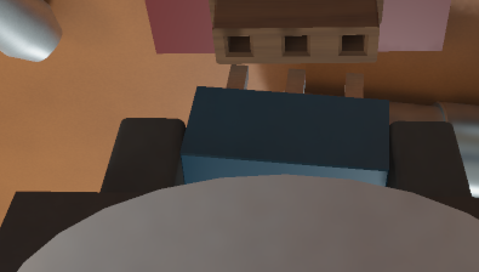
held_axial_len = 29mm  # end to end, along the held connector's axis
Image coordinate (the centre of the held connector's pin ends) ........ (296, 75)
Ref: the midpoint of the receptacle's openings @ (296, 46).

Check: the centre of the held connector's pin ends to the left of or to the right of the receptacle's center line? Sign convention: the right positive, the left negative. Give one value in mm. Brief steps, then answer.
Leading end at (296, 75), receptacle at (296, 46)
Gap along the axis ≈ 5.2 mm
Pushed straight in, it lands at (297, 57)
Its miss has a component of 1.0 px to the right
Scale that way ≈ 4.73 px/mm
Offset = 1.0 / 4.73 = 0.2 mm
So: 0.2
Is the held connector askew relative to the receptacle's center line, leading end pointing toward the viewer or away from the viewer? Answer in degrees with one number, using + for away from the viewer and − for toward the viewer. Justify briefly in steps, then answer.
If it were straight, the held connector would be seen about 47° from end-on
It's seen about 43° from end-on
Its back end leans 47 - 43 = 4° toward the viewer, so its leading end points away from the viewer
So: 4
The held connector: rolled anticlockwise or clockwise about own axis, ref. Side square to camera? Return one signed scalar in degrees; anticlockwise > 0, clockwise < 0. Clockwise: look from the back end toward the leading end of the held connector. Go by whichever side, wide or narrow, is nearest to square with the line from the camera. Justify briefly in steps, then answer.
Across its leading end, its midline runs from (231, 70) to (363, 80)
Square to the camera, that would run from (231, 67) to (362, 83)
So it's rolled about 4° anticlockwise
So: 4
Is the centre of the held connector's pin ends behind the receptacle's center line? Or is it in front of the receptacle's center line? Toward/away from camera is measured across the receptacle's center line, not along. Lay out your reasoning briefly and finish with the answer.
Leading end at (296, 75), receptacle at (296, 46)
Gap along the axis ≈ 5.2 mm
Pushed straight in, it lands at (297, 57)
Its miss has a component of 11.6 px away from the viewer
Scale that way ≈ 3.35 px/mm
Offset = 11.6 / 3.35 = 3.5 mm
So: behind
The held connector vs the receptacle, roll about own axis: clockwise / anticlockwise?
clockwise
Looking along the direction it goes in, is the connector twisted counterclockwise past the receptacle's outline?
No.
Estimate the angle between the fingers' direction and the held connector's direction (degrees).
10
